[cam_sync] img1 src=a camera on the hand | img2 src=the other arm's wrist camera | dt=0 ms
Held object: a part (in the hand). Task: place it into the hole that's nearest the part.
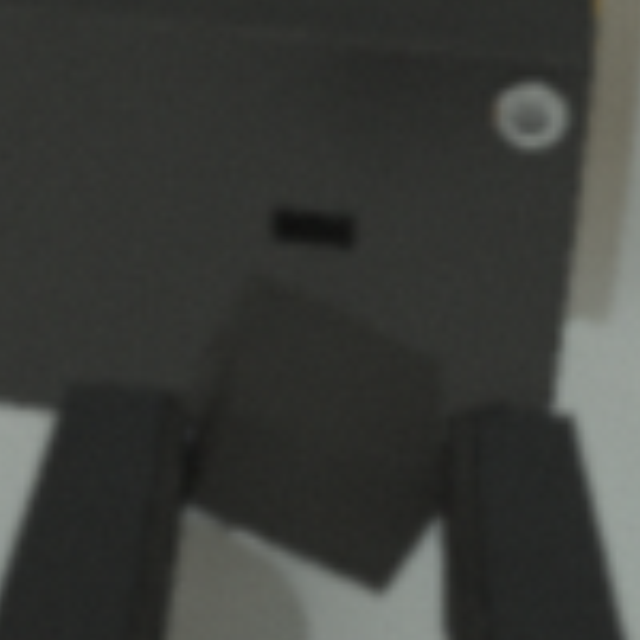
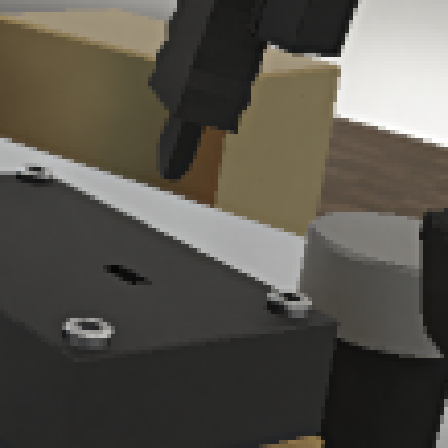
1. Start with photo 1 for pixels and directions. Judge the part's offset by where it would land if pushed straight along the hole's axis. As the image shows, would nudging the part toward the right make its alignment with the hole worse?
Yes

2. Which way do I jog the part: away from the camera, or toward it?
away

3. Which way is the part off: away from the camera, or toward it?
toward

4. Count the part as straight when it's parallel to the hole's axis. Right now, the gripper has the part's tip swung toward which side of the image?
Left

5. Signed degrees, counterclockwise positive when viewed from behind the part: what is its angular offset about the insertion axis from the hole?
-26

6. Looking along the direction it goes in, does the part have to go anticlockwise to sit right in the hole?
Yes

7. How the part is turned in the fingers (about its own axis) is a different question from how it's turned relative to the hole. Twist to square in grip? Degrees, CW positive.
-25°

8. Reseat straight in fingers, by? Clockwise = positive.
-25°

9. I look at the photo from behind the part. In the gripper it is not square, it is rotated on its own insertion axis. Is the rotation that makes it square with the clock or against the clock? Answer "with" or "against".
against

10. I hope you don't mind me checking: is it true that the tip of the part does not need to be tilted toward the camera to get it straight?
No

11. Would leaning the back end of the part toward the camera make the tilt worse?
Yes
